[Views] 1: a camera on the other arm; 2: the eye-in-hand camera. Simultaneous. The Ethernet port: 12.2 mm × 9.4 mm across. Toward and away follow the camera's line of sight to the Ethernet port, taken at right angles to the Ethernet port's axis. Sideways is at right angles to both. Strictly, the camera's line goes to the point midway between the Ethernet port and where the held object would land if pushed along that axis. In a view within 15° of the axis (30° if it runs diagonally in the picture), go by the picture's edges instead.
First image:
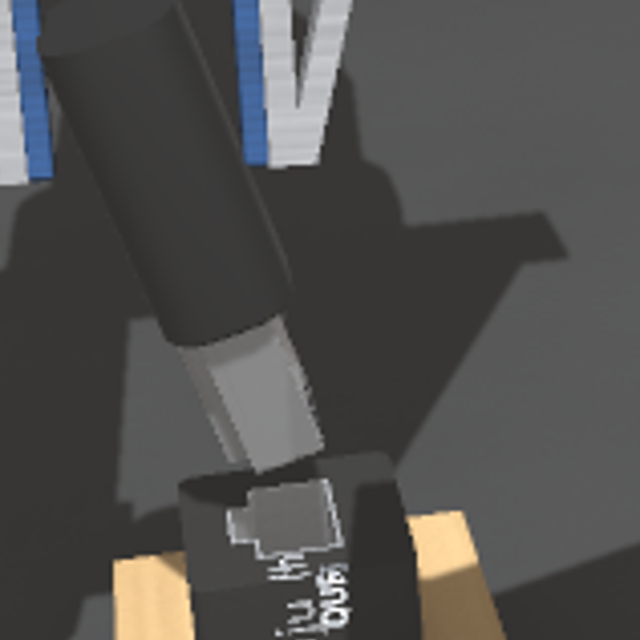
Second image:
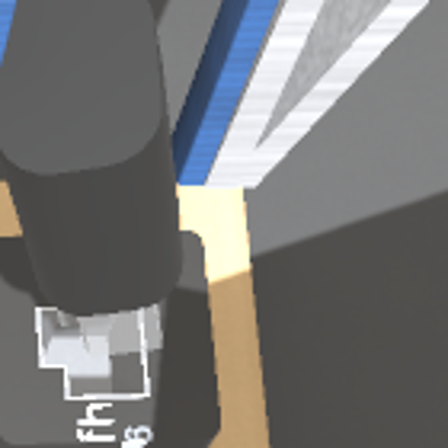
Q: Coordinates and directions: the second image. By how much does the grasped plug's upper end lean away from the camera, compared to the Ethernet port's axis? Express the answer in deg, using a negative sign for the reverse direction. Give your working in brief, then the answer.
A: Tip at [120, 294]
30 mm back along its center line: [91, 158]
If it were straight, that would be at [191, 137]
The difference has a component of 49.2 px nearer to the camera
At about 11.63 px/mm, that's 49.2 / 11.63 = 4.2 mm
Its upper end leans asin(4.2 / 30) = 8° that way, so its tip points further from the camera
=> -8

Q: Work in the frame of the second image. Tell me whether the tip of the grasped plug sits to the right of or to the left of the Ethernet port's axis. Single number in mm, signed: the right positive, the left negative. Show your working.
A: Tip at [120, 294], Ethernet port at [102, 335]
Gap along the axis ≈ 9.4 mm
Pushed straight in, it lands at [102, 334]
Its miss has a component of 0.8 px to the left
Scale that way ≈ 10.51 px/mm
Offset = 0.8 / 10.51 = 0.1 mm
=> -0.1

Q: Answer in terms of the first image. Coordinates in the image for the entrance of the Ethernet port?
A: [293, 518]

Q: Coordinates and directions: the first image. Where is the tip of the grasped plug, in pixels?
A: [284, 432]

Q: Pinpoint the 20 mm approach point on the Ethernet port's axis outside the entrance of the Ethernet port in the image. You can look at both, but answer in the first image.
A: [274, 332]

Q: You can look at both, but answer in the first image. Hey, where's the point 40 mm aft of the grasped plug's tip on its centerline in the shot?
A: [123, 58]

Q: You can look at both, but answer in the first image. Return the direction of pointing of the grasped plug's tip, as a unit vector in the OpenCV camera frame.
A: [0.26, 0.84, 0.48]

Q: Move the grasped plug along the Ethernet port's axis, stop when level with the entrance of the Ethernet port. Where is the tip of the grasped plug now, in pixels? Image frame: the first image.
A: [293, 517]

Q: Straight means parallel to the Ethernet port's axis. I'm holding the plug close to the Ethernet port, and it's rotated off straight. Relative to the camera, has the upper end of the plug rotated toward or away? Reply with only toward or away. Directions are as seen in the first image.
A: toward

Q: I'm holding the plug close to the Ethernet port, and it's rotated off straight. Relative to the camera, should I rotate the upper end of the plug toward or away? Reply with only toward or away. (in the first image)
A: away
